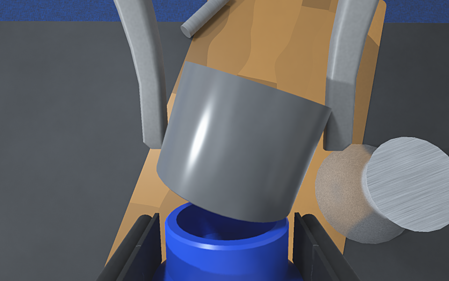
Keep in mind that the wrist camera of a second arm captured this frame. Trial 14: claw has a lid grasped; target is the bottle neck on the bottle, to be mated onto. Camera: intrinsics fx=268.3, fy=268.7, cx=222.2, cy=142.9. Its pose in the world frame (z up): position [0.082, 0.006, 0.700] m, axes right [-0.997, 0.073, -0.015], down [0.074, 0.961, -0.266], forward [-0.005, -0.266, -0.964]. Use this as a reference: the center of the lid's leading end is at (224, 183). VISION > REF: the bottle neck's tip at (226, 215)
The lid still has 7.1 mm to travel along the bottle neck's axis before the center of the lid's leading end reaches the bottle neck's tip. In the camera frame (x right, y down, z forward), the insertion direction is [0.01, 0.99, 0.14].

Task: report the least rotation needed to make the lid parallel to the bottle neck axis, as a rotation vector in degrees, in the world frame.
[5, 7, 17]

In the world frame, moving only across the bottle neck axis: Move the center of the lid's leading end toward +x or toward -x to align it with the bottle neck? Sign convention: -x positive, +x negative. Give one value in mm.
0

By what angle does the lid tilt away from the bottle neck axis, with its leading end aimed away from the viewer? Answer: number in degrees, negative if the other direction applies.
4.9

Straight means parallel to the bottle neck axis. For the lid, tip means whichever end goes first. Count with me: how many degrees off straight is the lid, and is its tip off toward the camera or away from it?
4.9 degrees, away from the camera.

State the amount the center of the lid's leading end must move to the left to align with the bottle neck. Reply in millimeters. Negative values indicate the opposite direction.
-1

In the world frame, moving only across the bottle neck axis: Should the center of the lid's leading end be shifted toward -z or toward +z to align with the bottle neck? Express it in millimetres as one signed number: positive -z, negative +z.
-5

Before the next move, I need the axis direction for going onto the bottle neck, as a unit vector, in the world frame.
[0.06, 0.92, -0.40]

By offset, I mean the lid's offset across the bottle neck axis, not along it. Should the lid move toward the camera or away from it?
toward

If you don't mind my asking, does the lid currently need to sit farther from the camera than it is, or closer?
closer
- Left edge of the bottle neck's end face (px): (168, 216)
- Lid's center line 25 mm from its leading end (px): (253, 97)
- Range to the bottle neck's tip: 7.4 cm
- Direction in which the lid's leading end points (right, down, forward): [-0.30, 0.93, 0.21]
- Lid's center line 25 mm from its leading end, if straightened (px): (223, 93)
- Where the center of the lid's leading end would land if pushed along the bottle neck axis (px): (224, 207)
